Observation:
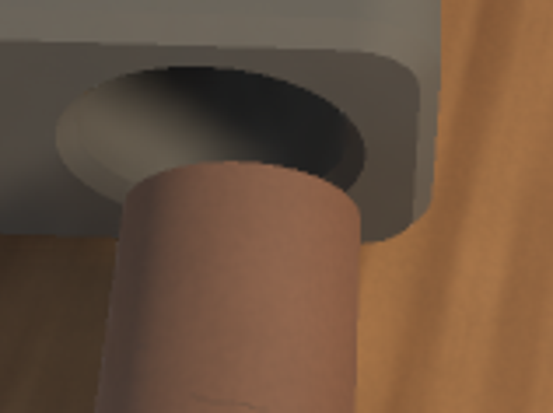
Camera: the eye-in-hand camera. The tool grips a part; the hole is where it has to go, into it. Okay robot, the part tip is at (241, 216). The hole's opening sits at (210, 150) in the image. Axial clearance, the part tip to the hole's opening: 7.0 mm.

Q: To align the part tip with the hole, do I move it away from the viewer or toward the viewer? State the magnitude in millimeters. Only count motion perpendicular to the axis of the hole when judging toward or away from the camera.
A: 2 mm away

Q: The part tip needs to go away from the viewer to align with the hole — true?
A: yes
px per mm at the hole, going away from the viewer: 5.3
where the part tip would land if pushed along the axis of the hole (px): (248, 142)
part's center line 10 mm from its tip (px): (232, 331)

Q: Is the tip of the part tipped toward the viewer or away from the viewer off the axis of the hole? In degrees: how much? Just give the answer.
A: 3° toward
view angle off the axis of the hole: 62°
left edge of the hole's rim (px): (73, 139)
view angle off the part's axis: 67°
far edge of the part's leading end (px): (236, 264)
